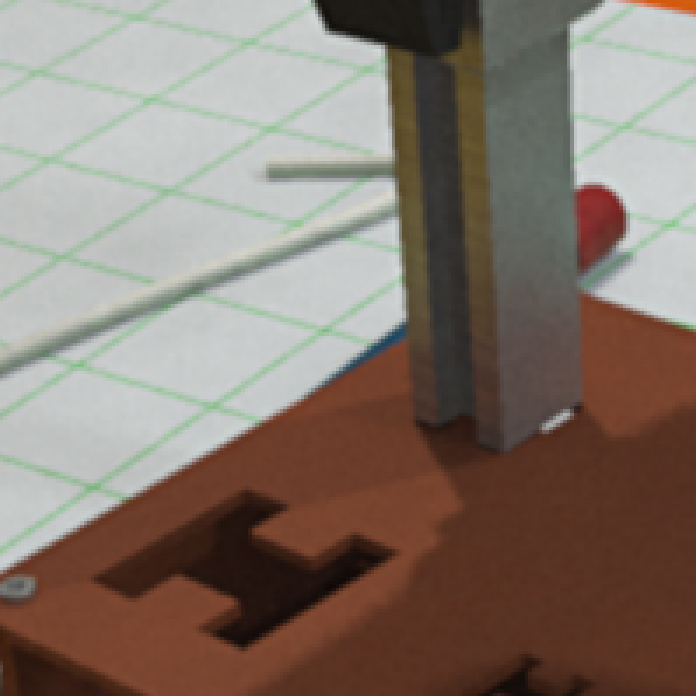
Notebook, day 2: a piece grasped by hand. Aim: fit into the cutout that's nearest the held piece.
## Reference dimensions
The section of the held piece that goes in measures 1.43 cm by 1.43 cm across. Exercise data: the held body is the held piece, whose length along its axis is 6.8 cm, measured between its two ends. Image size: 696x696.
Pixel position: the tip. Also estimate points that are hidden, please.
(497, 408)
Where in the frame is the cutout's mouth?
(498, 413)
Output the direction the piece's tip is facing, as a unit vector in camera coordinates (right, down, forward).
[0.09, 0.72, 0.69]
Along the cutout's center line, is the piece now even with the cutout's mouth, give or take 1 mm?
yes
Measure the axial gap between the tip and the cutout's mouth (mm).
0.5 mm
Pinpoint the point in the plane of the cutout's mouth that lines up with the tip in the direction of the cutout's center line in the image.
(497, 412)
